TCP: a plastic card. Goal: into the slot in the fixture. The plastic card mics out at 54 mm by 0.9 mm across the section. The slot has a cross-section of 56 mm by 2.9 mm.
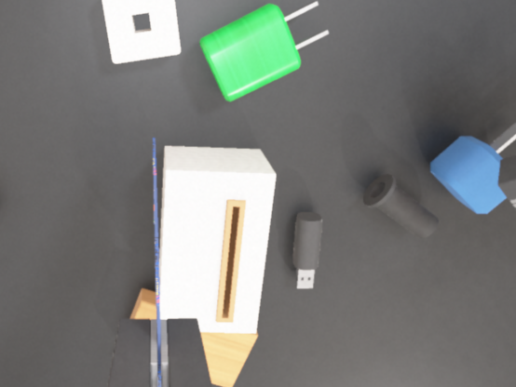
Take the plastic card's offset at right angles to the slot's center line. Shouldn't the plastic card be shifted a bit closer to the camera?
No

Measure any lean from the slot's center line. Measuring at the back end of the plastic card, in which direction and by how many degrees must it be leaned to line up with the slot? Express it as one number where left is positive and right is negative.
-2°

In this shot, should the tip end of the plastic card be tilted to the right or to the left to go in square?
It should be tilted to the left.

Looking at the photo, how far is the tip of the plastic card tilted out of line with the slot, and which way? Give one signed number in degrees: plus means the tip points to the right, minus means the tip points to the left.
2°

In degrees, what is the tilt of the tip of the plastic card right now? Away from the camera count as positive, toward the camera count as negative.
-15°

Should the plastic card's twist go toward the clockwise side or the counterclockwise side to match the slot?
clockwise

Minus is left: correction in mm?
27 mm

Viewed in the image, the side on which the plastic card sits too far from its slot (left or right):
Left

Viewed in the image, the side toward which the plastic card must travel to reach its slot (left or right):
Right
